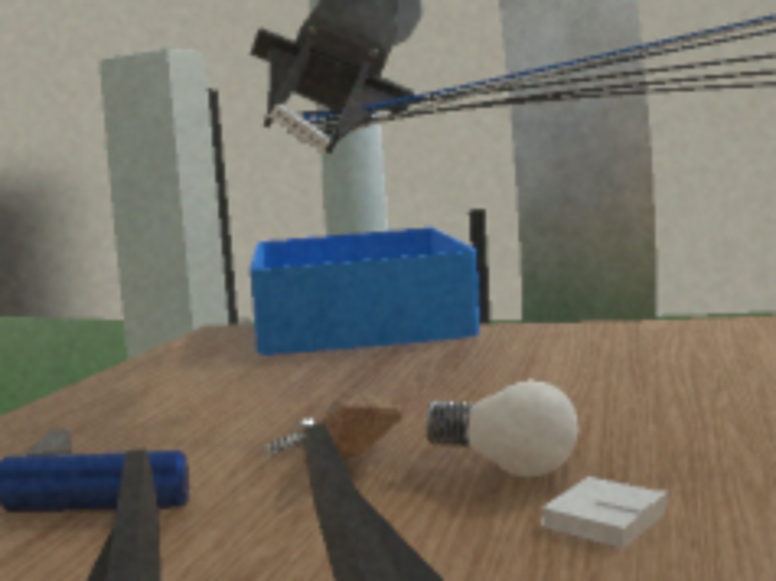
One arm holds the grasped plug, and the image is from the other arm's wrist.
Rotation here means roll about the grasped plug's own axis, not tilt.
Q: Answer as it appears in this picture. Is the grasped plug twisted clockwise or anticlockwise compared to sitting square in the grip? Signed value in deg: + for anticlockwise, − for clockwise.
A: -13
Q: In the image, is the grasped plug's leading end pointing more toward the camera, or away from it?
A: Toward
